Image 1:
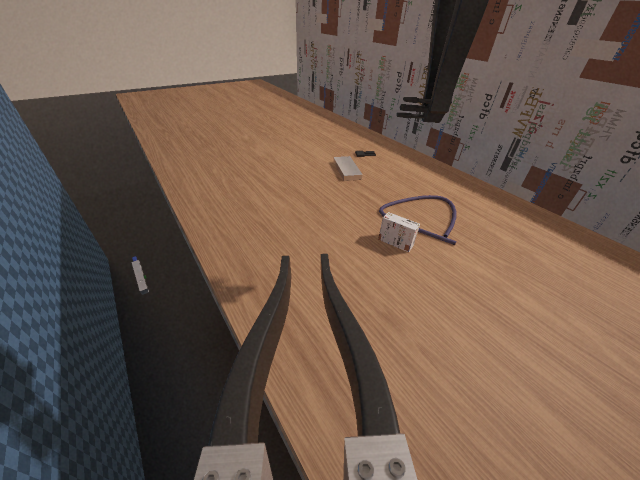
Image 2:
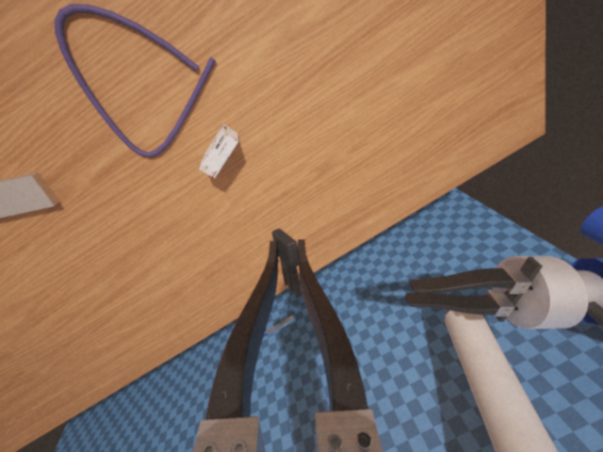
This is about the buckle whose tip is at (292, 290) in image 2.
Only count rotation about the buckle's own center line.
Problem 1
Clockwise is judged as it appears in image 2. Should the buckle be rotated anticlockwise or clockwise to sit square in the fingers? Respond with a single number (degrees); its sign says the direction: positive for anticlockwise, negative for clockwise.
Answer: -29
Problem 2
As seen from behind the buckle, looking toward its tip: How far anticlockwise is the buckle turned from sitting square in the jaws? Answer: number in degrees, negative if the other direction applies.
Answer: 29
